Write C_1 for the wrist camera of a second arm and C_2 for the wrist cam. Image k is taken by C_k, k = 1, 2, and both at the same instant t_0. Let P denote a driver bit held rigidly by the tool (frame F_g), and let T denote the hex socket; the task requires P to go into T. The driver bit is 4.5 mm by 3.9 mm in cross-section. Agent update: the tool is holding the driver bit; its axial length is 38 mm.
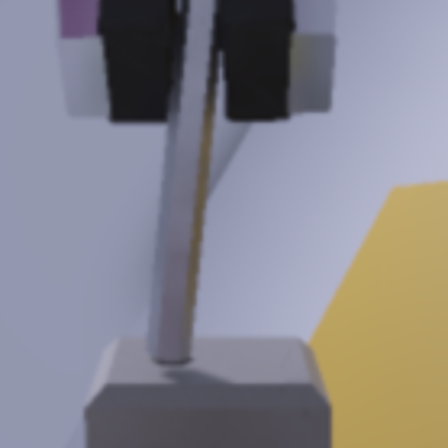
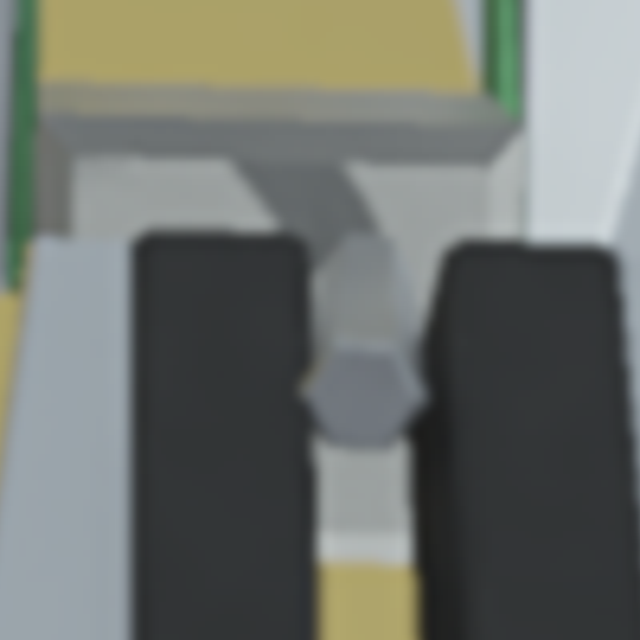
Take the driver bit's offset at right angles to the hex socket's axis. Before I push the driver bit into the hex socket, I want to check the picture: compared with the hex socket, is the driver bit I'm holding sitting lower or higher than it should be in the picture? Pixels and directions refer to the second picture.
higher
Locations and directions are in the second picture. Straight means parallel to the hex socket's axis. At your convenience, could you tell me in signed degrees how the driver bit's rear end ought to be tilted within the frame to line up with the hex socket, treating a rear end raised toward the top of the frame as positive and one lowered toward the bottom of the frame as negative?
-3°
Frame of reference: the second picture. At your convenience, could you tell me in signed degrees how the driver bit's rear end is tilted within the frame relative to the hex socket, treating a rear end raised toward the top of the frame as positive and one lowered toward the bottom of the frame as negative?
+3°
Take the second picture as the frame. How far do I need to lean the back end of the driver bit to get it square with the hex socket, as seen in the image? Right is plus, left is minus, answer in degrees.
6°
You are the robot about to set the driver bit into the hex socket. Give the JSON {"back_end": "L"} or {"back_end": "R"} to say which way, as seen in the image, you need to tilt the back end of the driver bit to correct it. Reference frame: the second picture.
{"back_end": "R"}
